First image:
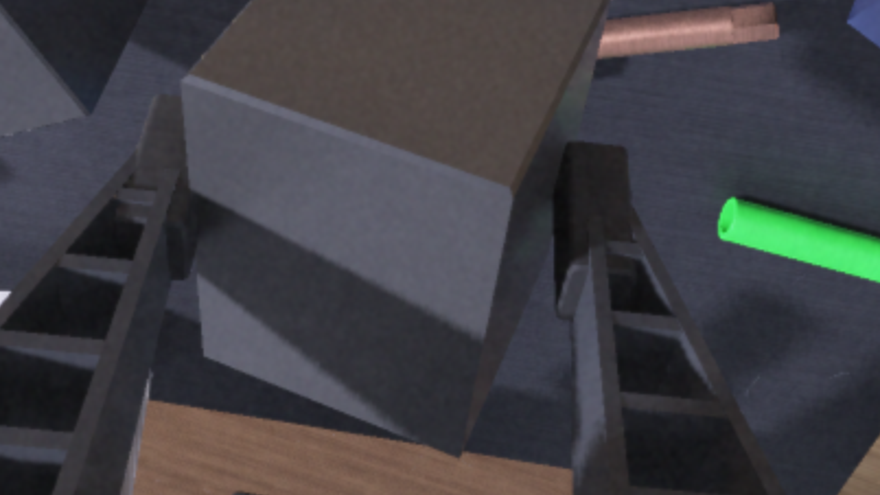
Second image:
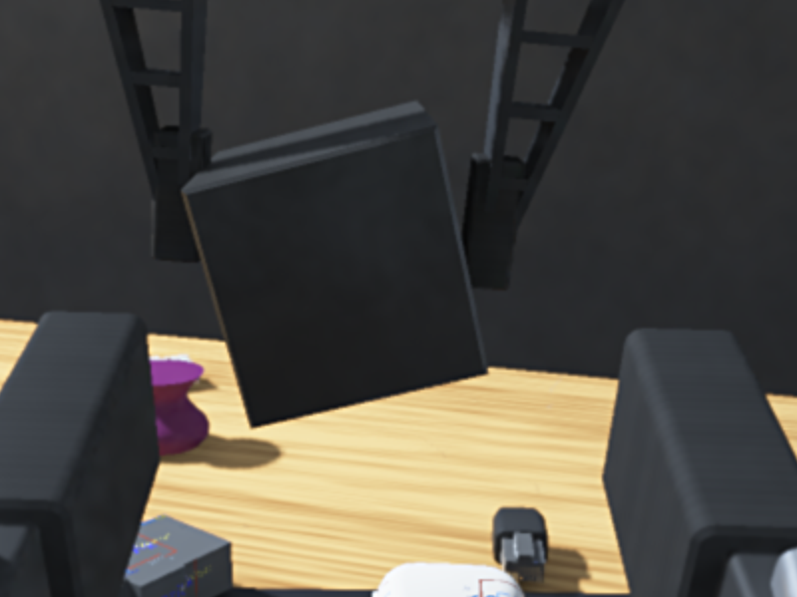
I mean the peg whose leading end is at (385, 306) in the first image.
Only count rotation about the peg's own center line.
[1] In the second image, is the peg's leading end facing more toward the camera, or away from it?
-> toward
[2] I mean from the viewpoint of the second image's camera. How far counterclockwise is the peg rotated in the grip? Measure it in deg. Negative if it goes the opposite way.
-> 19
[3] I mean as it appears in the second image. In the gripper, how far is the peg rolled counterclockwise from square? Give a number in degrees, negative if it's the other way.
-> 19
